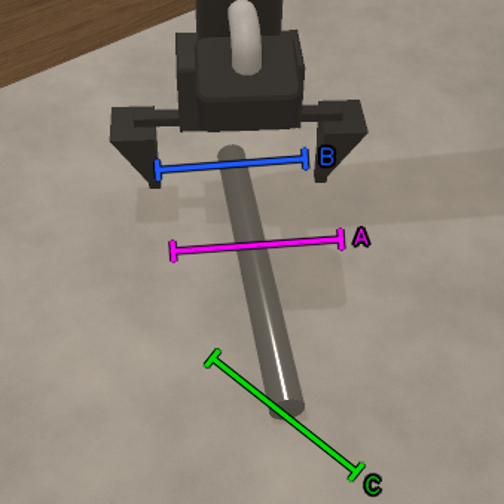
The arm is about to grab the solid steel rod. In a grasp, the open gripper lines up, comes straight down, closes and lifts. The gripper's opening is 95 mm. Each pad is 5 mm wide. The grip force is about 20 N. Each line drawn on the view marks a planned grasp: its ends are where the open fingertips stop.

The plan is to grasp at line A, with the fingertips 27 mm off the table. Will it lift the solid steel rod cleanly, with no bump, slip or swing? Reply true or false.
false
